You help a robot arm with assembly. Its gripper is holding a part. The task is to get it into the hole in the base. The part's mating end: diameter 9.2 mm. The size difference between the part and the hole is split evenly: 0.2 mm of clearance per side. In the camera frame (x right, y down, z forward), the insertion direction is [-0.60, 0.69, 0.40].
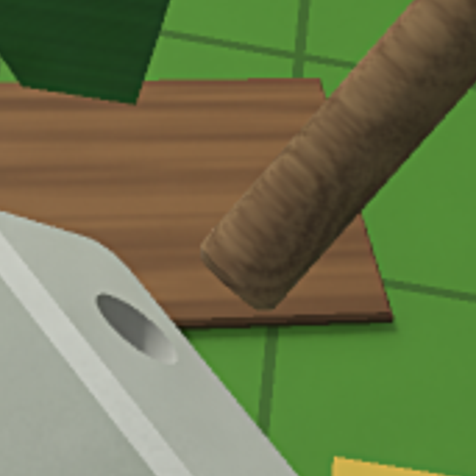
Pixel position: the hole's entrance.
(136, 328)

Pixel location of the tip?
(230, 284)

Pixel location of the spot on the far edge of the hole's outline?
(147, 317)

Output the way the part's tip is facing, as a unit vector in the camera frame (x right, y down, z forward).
[-0.65, 0.72, 0.24]

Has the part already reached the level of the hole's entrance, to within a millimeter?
No

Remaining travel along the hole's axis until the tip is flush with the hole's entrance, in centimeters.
0.80 cm

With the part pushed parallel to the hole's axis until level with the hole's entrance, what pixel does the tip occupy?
(177, 347)

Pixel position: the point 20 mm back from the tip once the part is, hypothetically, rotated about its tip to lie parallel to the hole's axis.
(368, 120)

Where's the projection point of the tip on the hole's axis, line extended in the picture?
(189, 264)

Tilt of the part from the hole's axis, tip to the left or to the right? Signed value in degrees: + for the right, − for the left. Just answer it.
-2

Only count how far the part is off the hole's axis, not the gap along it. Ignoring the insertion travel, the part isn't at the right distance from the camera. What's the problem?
It's too far from the camera.

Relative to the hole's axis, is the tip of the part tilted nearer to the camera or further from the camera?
Nearer

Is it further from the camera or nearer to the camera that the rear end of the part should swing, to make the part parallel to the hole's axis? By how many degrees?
Nearer, 10 degrees
